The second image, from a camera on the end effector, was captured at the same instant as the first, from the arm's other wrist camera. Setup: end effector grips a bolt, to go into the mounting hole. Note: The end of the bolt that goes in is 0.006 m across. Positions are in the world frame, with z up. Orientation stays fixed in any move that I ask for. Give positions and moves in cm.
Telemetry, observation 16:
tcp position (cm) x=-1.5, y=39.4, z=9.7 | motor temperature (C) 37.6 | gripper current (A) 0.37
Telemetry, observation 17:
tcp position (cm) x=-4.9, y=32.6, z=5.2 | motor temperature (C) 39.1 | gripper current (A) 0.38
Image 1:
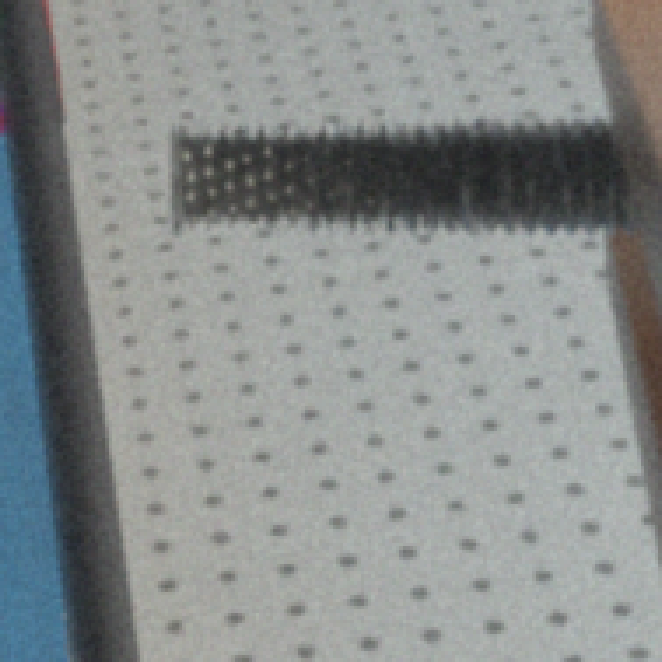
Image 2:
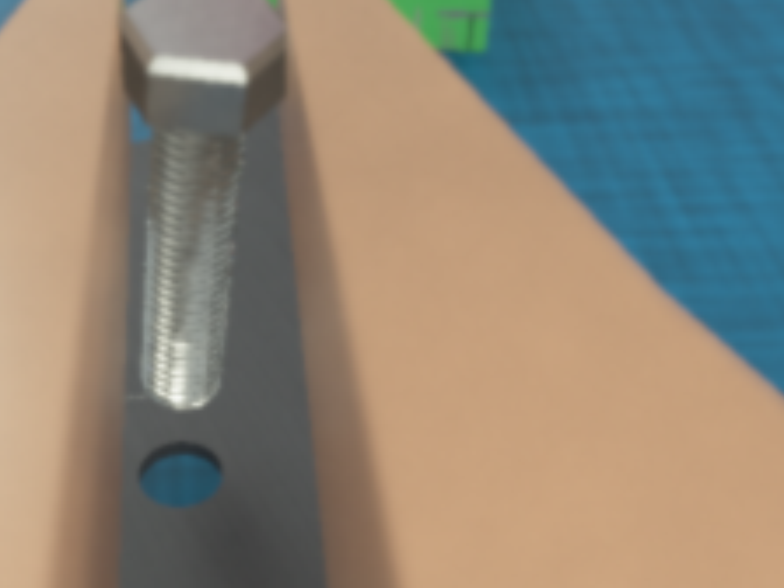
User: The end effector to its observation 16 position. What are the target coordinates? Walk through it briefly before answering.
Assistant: Now at x=-4.9, y=32.6, z=5.2
Move by x=3.4, y=6.8, z=4.5
x: -4.9 + 3.4 = -1.5
y: 32.6 + 6.8 = 39.4
z: 5.2 + 4.5 = 9.7
Answer: x=-1.5, y=39.4, z=9.7
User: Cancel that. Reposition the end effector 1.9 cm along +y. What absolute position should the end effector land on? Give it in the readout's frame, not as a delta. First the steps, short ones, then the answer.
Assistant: Now at x=-4.9, y=32.6, z=5.2
Move by x=0.0, y=1.9, z=0.0
x: -4.9 + 0.0 = -4.9
y: 32.6 + 1.9 = 34.5
z: 5.2 + 0.0 = 5.2
Answer: x=-4.9, y=34.5, z=5.2
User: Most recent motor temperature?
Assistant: 39.1 C
